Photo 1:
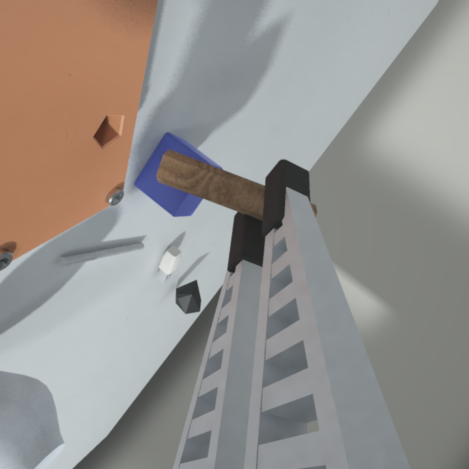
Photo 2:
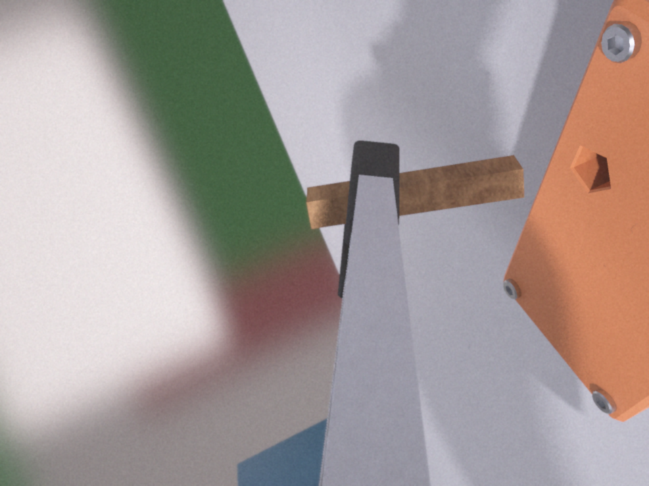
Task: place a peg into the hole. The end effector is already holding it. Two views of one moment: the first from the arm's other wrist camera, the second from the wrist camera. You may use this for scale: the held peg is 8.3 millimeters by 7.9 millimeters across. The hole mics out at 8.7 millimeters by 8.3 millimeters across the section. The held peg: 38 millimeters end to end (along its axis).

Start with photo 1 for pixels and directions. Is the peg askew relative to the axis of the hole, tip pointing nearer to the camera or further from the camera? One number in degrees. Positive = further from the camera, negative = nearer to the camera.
-13
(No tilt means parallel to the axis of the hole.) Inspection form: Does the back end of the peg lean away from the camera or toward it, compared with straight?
The back end leans 13° away from the camera.
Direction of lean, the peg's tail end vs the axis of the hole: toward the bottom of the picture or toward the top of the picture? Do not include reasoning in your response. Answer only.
Up
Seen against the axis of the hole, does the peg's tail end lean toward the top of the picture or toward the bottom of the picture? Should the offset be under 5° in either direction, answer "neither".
Up
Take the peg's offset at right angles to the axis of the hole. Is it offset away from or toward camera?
Away
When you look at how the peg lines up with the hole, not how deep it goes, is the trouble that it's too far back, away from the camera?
Yes
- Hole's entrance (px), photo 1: (109, 130)
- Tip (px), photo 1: (162, 165)
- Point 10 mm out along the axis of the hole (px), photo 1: (140, 155)
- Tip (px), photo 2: (517, 178)
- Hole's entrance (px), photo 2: (590, 170)
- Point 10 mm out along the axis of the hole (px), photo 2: (546, 191)
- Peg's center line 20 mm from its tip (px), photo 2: (406, 195)
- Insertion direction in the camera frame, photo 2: [0.90, -0.40, 0.17]
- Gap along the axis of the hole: 14 mm
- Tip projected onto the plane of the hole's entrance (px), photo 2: (579, 150)
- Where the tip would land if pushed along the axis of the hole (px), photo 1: (120, 132)
